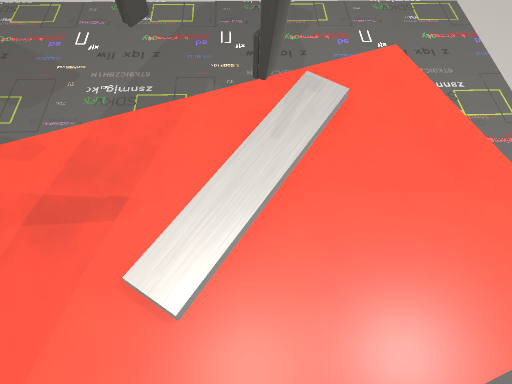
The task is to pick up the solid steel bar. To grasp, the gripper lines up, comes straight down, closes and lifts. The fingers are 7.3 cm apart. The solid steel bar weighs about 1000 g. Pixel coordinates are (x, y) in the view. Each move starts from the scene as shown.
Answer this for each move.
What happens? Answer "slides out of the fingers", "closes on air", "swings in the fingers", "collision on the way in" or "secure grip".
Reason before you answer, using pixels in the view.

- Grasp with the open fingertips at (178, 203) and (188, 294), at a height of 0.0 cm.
Way in: a finger hits the solid steel bar at (176, 293).
Answer: collision on the way in

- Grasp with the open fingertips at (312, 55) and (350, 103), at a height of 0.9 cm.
Way in: clear.
The fingers overlap it by 0.3 cm from their tips.
They meet a corner or a slope.
That's too steep for friction to hold.
Answer: slides out of the fingers

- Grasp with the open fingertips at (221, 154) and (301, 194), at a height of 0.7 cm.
Way in: clear.
The fingers overlap it by 0.5 cm from their tips.
Width at the pads: 4.4 cm
Once gripped, the pads press on it head-on.
Weight: about 1000 g
Center of mass: (255, 171), 0.1 cm horizontally from the middle of where it's gripped
The pads can hold that.
Answer: secure grip

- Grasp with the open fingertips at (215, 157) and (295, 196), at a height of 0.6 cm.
Way in: clear.
The fingers overlap it by 0.6 cm from their tips.
Width at the pads: 4.4 cm
Once gripped, the pads press on it head-on.
Weight: about 1000 g
Center of mass: (255, 171), 0.5 cm horizontally from the middle of where it's gripped
The pads can hold that.
Answer: secure grip

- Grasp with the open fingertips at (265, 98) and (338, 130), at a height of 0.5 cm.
Way in: clear.
The fingers overlap it by 0.7 cm from their tips.
Width at the pads: 4.4 cm
Once gripped, the pads press on it head-on.
Weight: about 1000 g
Center of mass: (255, 171), 7.6 cm horizontally from the middle of where it's gripped
That's more twist than the pads can resist.
Answer: swings in the fingers

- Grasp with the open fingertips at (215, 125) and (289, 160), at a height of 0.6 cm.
Way in: a finger hits the solid steel bar at (289, 162).
Answer: collision on the way in

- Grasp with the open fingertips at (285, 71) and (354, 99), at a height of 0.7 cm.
Way in: clear.
The fingers overlap it by 0.6 cm from their tips.
Width at the pads: 4.4 cm
Once gripped, the pads press on it head-on.
Weight: about 1000 g
Center of mass: (255, 171), 11.9 cm horizontally from the middle of where it's gripped
That's more twist than the pads can resist.
Answer: swings in the fingers

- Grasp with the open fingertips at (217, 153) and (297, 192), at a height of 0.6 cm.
Way in: clear.
The fingers overlap it by 0.6 cm from their tips.
Width at the pads: 4.4 cm
Once gripped, the pads press on it head-on.
Weight: about 1000 g
Center of mass: (255, 171), 0.1 cm horizontally from the middle of where it's gripped
The pads can hold that.
Answer: secure grip
